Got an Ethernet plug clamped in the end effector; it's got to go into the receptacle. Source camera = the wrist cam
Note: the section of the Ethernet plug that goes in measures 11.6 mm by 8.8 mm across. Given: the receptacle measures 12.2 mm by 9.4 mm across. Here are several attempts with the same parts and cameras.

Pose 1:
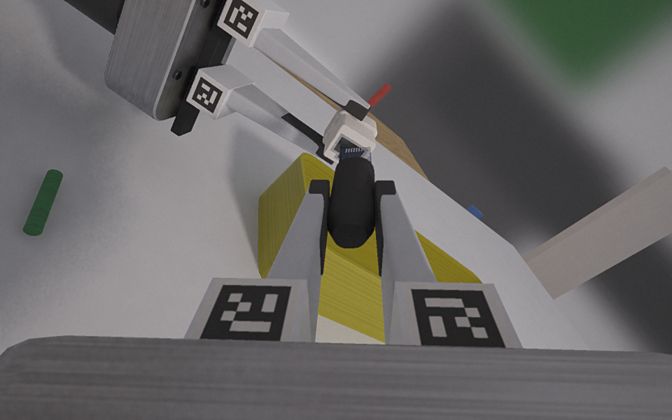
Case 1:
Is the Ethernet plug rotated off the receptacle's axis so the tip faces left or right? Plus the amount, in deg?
Right, 2°
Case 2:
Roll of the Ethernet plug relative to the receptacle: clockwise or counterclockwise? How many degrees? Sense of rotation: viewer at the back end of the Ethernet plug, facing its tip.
Counterclockwise, 39°
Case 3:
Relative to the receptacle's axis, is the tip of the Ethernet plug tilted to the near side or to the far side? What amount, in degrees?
Near side, 2°
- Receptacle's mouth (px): (349, 150)
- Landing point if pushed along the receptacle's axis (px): (356, 138)
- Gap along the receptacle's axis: 19 mm

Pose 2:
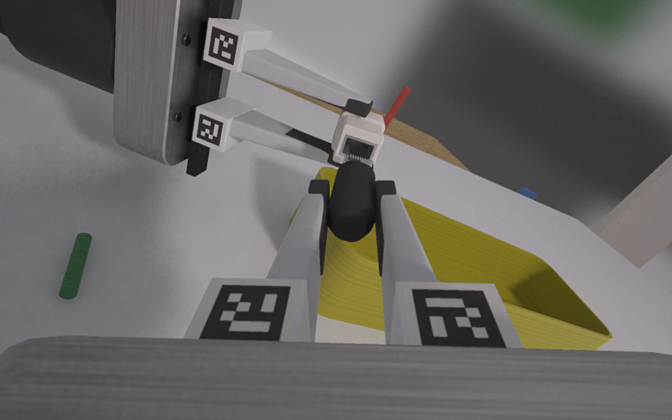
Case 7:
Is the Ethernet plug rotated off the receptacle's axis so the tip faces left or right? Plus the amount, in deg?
Right, 3°
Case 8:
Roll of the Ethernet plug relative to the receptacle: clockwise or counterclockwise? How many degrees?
Counterclockwise, 3°
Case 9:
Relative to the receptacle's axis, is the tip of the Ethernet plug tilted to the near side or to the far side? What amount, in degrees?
Far side, 3°
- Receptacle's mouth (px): (358, 149)
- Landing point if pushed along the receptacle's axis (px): (357, 154)
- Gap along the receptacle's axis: 12 mm

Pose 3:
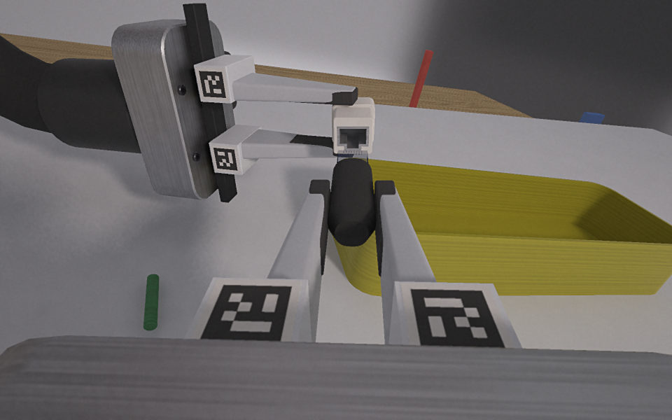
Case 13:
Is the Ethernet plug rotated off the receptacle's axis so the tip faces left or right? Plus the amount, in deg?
0°
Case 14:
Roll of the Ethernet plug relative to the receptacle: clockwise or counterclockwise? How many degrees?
0°
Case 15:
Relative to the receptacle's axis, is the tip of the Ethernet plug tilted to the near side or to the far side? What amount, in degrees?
0°
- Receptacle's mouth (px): (352, 136)
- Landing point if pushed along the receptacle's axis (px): (352, 136)
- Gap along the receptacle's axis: 24 mm

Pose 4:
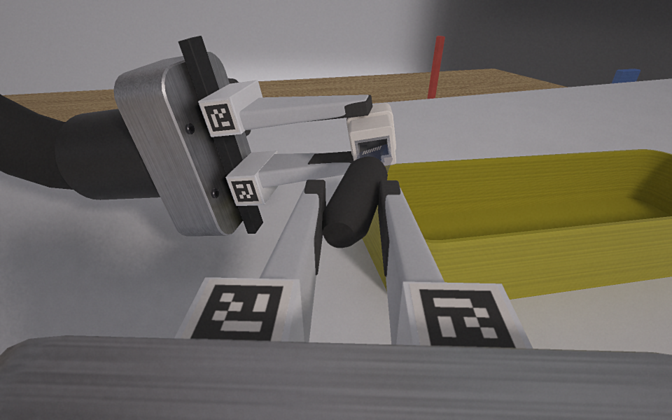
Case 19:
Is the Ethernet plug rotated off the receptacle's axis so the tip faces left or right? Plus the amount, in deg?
Right, 14°
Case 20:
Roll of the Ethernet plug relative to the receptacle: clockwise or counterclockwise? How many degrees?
Counterclockwise, 15°
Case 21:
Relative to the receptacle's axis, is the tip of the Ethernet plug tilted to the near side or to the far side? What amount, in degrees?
Near side, 1°
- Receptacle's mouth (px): (373, 148)
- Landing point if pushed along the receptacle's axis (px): (375, 145)
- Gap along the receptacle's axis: 10 mm

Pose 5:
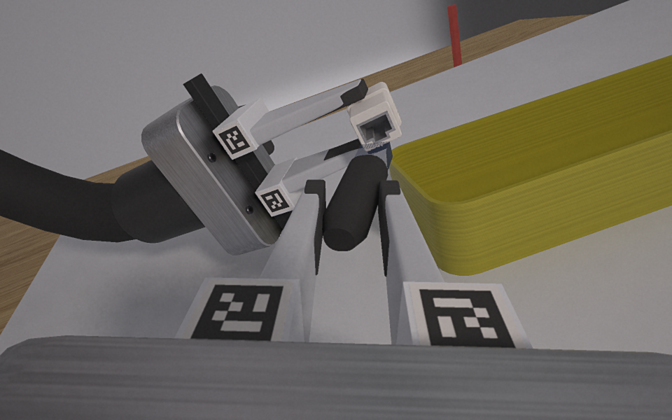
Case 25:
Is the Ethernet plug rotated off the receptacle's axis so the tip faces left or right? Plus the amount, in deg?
Right, 15°
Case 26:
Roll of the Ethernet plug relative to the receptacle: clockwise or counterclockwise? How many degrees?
Clockwise, 12°
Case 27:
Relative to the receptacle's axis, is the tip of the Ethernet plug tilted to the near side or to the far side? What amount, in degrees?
Near side, 5°
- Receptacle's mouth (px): (375, 127)
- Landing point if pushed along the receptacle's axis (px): (374, 133)
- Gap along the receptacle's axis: 20 mm

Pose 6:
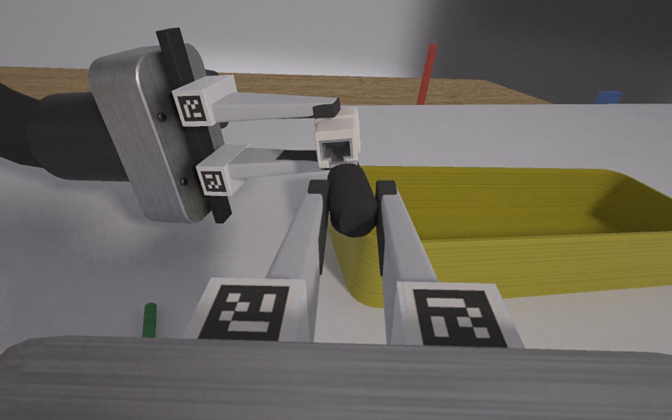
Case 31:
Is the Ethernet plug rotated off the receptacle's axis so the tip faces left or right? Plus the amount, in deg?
Left, 4°
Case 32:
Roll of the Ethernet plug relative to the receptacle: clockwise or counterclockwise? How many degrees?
Clockwise, 1°
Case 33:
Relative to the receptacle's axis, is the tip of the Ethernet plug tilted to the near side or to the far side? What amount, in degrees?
Far side, 9°
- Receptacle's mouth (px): (336, 149)
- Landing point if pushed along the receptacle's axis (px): (344, 153)
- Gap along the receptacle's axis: 17 mm

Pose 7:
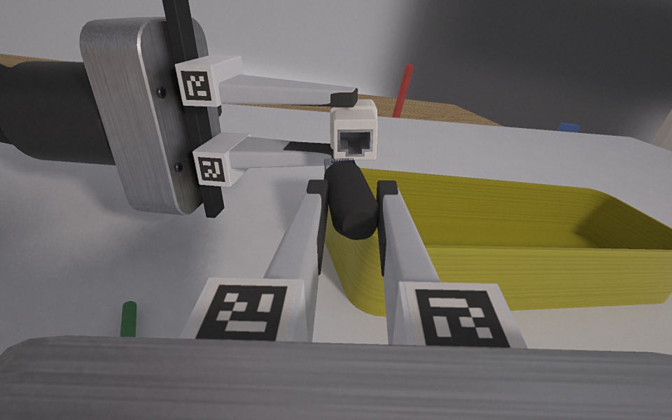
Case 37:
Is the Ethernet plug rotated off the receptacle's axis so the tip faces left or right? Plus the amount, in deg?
Left, 6°
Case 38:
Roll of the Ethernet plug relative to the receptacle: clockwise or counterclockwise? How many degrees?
0°
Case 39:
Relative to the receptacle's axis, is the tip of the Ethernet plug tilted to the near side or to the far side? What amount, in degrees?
Far side, 4°
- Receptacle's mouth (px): (355, 140)
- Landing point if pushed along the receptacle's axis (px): (338, 159)
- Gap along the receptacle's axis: 7 mm
